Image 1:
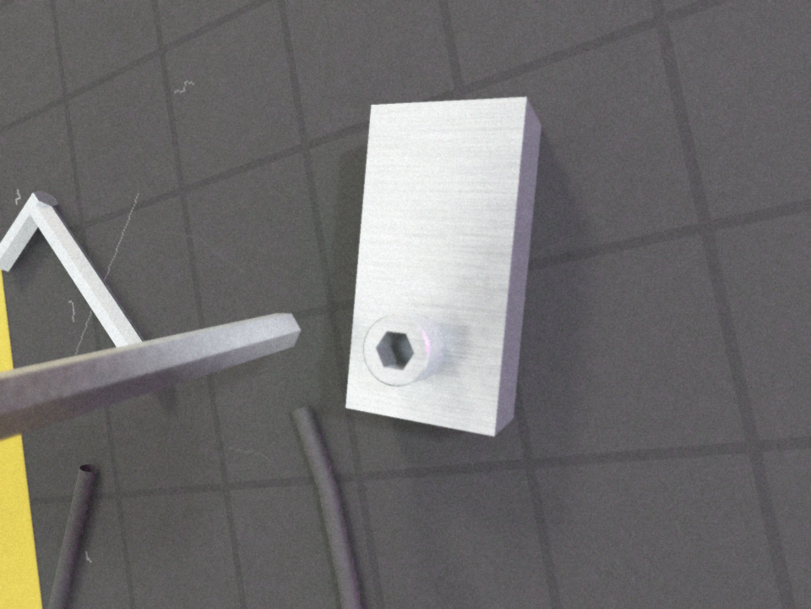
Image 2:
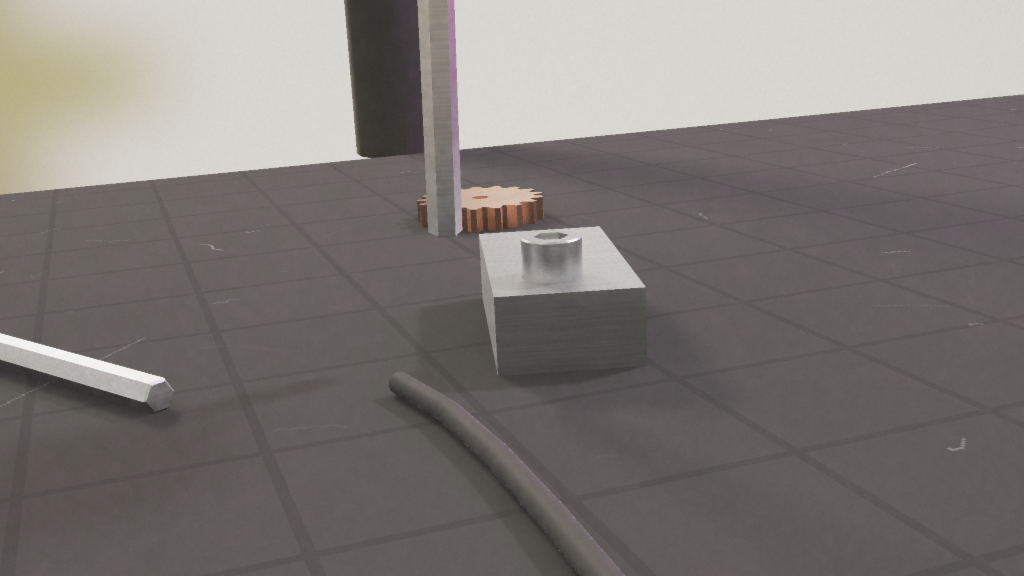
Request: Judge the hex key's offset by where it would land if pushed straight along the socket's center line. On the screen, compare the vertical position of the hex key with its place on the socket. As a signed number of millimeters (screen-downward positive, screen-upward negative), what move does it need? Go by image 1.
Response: +7.2 mm
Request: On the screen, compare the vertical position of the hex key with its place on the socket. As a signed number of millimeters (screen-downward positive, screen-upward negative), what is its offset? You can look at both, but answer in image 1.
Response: -7.2 mm
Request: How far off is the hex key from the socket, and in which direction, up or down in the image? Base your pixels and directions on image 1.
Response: 7.2 mm up
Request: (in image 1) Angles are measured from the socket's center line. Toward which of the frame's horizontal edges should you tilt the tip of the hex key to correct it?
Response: Toward the bottom edge
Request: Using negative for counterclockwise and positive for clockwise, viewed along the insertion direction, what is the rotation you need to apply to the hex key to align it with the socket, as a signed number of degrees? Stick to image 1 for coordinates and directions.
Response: +5°
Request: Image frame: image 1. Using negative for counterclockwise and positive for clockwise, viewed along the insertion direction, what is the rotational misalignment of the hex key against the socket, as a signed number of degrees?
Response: -5°
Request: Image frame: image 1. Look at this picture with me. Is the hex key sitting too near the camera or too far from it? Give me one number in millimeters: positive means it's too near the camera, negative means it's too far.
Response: -24.8 mm
